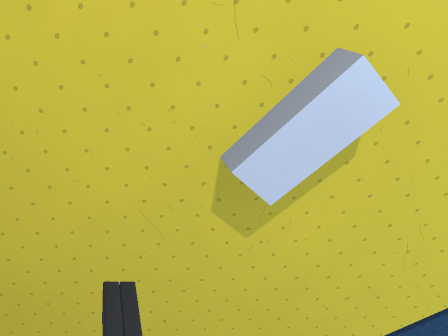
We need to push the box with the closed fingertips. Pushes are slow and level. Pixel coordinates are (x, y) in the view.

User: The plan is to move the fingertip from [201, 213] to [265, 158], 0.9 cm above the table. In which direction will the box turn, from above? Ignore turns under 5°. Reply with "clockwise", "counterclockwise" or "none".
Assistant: none
